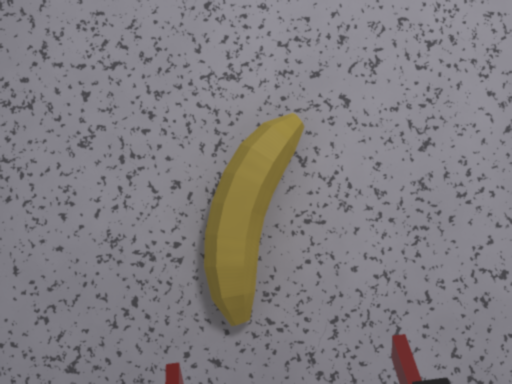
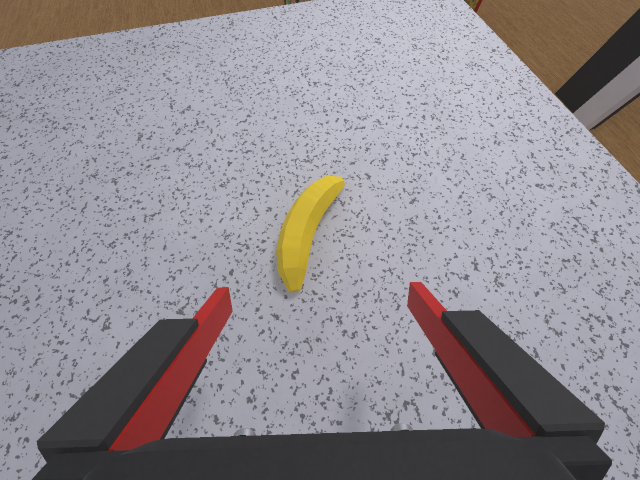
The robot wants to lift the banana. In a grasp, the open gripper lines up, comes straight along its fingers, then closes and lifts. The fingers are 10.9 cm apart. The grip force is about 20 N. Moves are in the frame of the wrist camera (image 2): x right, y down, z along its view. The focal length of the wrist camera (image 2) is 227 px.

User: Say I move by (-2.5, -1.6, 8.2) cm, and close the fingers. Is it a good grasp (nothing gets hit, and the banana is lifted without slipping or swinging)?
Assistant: Yes.

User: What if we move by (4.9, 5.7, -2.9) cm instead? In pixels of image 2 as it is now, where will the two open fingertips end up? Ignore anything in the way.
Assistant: (309, 429) and (530, 422)

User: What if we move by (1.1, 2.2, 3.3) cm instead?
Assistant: (263, 316) and (406, 312)
